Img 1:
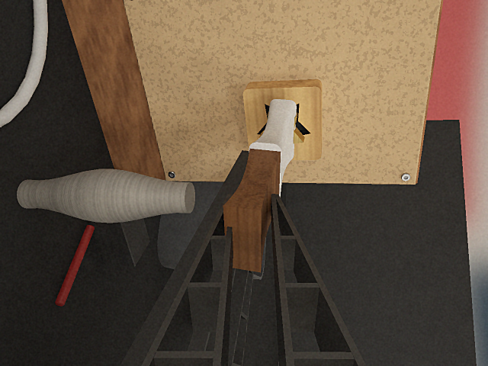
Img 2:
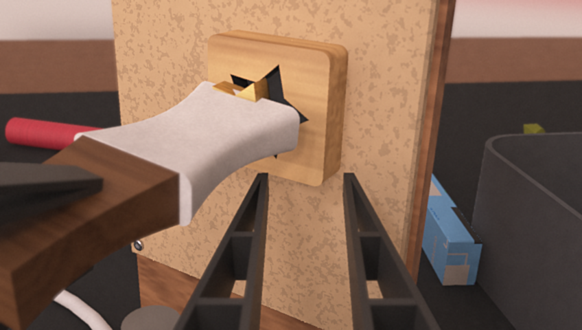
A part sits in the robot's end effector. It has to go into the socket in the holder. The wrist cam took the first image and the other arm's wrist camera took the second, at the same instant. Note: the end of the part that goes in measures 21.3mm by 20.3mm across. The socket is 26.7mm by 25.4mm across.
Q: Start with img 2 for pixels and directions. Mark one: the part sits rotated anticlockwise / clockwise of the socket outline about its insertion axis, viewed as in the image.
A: clockwise
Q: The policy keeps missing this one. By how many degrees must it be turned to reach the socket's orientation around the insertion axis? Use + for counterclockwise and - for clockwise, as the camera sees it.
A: 5°
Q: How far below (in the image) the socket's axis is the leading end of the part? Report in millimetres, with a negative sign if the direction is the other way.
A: -0.9
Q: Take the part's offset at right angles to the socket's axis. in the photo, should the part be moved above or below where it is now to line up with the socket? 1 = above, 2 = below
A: 2
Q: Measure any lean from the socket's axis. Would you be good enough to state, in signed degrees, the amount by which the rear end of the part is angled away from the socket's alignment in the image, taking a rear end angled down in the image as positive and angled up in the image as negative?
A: +3°
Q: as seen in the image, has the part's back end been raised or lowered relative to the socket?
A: it's been lowered.
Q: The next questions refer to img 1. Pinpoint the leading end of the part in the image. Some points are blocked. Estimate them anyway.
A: (284, 125)
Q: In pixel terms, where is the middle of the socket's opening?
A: (283, 125)
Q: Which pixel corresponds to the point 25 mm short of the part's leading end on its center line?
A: (275, 150)
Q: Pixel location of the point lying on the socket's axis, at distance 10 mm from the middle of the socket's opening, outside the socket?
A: (280, 134)
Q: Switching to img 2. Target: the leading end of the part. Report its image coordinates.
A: (259, 108)
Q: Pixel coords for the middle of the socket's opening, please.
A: (264, 110)
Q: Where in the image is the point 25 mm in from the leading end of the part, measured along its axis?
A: (201, 139)
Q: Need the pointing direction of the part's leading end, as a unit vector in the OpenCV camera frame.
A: [0.49, -0.36, 0.79]
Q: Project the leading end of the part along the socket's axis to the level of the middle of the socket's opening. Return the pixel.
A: (261, 107)
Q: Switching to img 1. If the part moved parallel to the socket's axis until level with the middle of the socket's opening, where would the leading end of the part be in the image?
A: (284, 124)
